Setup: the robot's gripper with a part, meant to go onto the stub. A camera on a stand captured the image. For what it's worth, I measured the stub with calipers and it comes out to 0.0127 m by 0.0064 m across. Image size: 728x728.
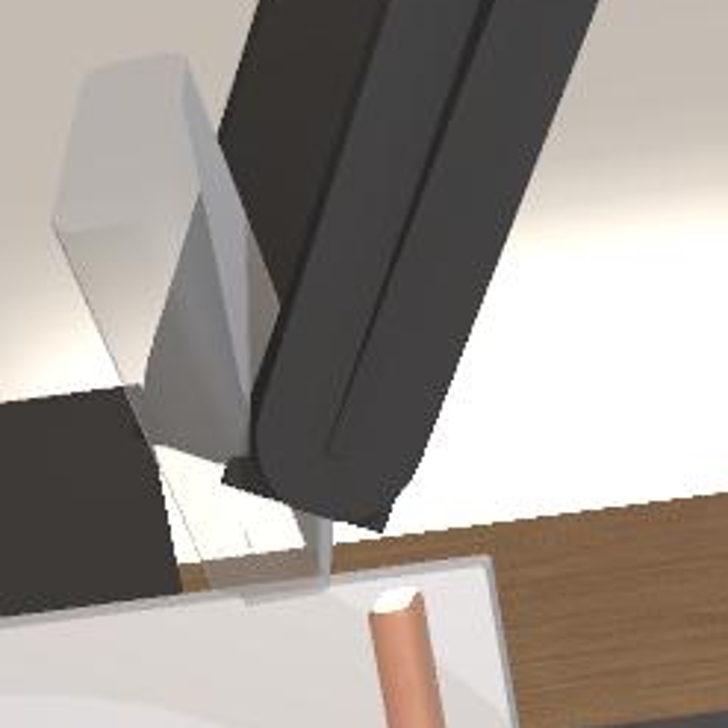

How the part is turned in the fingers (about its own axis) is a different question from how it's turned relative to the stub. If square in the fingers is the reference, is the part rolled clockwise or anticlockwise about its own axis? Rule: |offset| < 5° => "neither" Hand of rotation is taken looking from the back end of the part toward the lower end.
Clockwise

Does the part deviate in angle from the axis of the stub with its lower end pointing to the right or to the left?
Right

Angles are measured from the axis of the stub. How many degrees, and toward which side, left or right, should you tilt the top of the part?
8 degrees, right

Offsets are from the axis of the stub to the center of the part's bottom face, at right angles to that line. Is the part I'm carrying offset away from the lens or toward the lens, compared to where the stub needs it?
It's offset away from the lens.

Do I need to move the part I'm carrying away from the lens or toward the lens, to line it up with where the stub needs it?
I need to move it toward the lens.

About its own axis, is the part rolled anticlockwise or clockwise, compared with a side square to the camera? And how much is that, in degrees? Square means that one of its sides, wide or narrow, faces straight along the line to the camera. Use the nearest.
19° clockwise

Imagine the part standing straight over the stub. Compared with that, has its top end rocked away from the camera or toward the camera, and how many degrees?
Toward the camera, 28 degrees.

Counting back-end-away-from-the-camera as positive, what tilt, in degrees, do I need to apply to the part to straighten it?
28 degrees
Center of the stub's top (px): (394, 599)
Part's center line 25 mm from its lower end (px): (235, 419)
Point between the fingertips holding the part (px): (253, 483)
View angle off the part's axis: 50°
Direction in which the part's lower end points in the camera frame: [0.20, 0.71, 0.68]
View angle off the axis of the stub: 75°
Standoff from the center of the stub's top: 5.6 mm
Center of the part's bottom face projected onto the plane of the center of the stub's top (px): (298, 593)
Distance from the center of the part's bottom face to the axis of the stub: 17.9 mm
